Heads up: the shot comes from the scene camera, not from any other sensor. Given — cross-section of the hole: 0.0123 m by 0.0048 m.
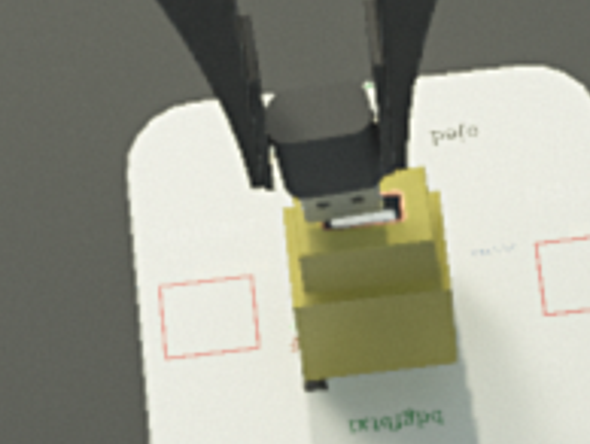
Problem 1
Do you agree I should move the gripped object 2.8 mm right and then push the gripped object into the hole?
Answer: No. Tilt the gripped object's tail end 3.6° right, pivoting on its tip. Then make that move, and push it straight in.
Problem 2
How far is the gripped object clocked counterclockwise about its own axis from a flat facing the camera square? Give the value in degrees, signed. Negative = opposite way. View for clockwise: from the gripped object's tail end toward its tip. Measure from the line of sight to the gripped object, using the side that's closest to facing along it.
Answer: -6.6
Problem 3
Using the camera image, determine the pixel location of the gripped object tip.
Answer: (343, 205)
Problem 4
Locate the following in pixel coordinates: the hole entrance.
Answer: (362, 210)
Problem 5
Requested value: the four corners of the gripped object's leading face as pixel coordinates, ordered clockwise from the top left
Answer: (302, 199), (380, 186), (383, 212), (306, 225)
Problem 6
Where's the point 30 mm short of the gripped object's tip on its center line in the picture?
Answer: (318, 114)
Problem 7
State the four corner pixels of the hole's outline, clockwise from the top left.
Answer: (320, 201), (400, 192), (403, 219), (323, 228)
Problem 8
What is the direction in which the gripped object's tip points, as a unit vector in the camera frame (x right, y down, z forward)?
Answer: [0.07, 0.45, 0.89]
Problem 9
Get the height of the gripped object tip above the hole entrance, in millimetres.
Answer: 2.2 mm
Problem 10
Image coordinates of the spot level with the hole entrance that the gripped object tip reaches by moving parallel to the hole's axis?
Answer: (344, 212)
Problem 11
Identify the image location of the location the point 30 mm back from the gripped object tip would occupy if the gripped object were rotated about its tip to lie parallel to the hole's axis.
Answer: (331, 113)
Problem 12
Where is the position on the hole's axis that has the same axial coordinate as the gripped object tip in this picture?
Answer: (361, 204)
